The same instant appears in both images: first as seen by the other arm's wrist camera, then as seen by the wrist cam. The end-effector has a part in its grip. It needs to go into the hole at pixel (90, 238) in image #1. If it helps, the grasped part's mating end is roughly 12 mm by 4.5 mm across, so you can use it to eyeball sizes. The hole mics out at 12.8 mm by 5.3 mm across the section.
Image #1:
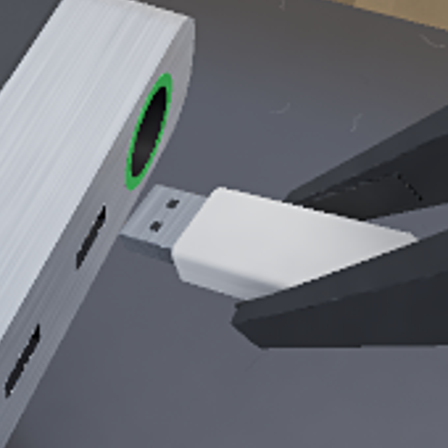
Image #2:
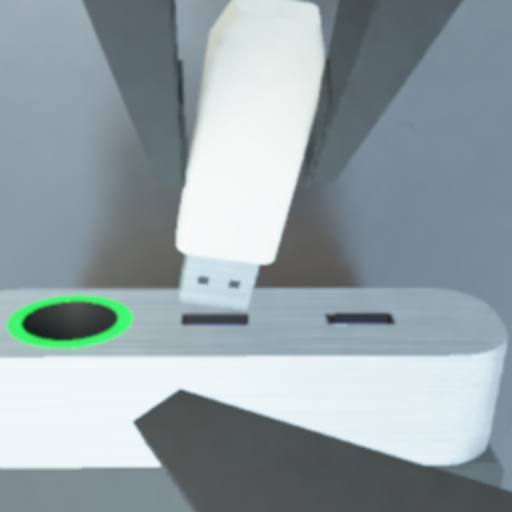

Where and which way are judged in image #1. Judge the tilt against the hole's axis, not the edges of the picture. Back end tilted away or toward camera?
toward
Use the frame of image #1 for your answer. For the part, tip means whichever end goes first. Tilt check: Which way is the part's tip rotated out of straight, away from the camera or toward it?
The tip is rotated 22° away from the camera.
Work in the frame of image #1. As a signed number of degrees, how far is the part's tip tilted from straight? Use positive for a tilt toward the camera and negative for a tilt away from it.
-22°
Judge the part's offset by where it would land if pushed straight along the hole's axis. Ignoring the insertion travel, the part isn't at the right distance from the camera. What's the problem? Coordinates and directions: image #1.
It's too close to the camera.
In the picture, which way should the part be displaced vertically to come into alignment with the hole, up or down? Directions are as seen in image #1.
Down
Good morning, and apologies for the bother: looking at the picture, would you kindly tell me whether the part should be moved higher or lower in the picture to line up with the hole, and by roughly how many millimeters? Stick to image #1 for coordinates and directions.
Lower, by 6.4 mm
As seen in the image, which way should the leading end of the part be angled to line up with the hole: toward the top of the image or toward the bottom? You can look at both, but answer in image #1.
top
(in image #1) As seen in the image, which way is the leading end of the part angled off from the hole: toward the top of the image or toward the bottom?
bottom
